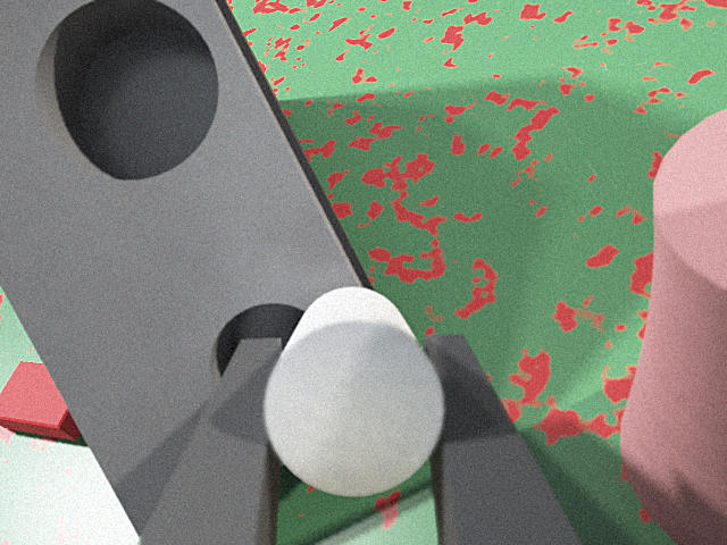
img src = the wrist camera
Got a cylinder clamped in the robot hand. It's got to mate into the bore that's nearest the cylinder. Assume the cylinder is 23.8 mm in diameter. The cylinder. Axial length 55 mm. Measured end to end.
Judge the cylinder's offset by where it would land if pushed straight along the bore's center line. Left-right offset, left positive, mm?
-16.9 mm
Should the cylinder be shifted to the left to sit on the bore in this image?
Yes
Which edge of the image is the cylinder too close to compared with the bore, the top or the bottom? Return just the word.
top
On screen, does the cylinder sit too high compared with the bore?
Yes
